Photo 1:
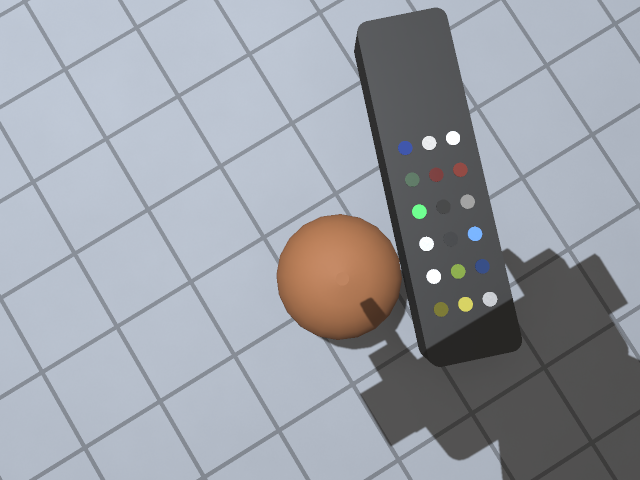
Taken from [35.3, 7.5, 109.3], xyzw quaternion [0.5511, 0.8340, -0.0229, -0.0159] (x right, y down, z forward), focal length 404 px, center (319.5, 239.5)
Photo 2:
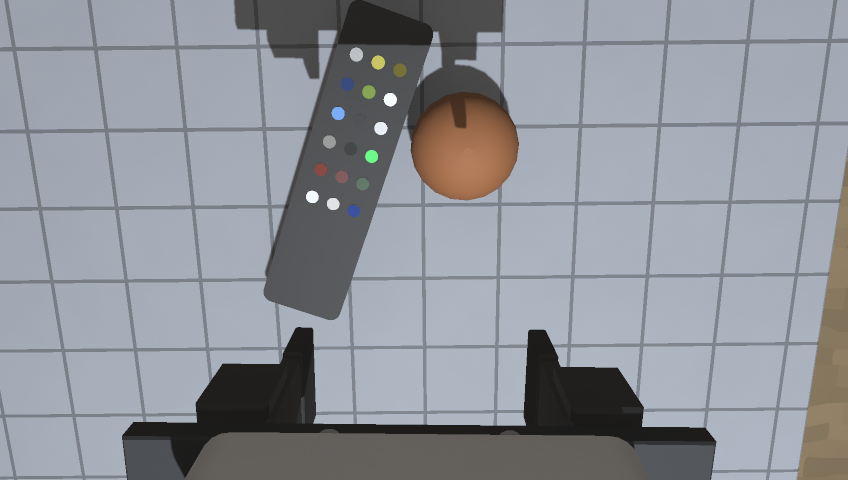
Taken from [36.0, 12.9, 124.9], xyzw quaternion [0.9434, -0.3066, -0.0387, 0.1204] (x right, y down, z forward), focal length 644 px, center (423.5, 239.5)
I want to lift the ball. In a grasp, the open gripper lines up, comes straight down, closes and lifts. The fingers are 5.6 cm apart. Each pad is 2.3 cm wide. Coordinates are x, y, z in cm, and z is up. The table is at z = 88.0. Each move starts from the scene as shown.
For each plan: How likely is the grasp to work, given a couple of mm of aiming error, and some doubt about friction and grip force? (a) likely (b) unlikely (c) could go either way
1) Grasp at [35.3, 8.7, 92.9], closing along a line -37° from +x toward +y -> b
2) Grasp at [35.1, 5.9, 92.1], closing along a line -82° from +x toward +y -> b
